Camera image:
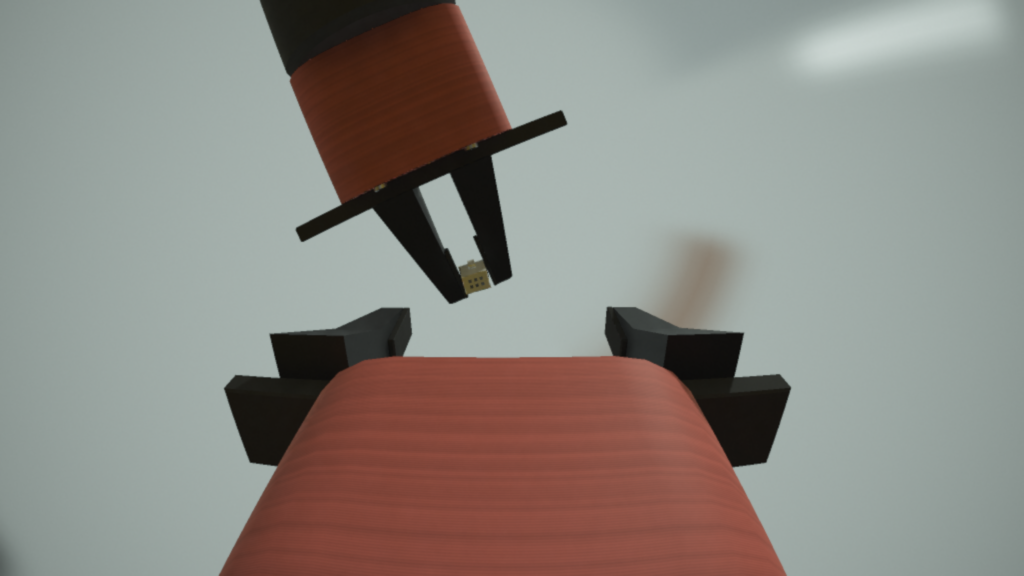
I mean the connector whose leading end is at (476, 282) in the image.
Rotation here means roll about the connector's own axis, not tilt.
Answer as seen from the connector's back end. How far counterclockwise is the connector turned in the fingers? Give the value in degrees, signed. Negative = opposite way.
8.0
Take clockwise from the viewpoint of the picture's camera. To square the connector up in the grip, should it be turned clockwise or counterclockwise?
Counterclockwise
